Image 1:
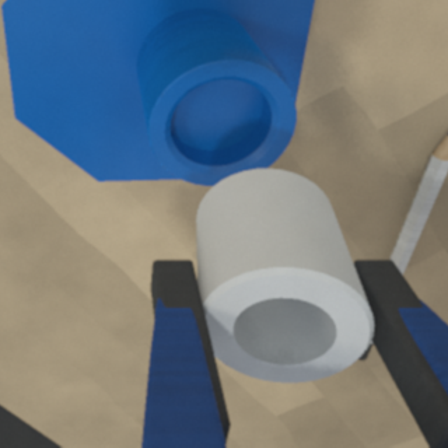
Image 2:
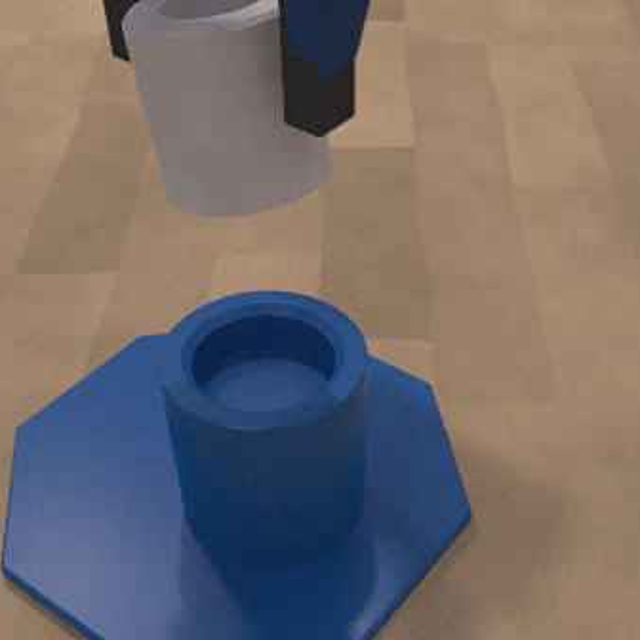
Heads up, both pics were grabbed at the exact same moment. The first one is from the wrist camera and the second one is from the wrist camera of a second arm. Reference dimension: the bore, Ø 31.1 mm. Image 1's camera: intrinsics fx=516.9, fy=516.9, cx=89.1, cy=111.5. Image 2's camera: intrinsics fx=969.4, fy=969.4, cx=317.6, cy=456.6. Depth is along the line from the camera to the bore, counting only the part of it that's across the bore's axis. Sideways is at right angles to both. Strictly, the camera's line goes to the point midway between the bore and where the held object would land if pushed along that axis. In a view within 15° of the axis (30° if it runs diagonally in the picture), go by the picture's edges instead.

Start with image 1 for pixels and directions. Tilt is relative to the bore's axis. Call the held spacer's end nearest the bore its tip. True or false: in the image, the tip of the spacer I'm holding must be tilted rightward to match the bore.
False
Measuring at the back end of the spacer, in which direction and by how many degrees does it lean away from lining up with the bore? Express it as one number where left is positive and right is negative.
+8.4°
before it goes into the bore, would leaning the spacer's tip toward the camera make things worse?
no
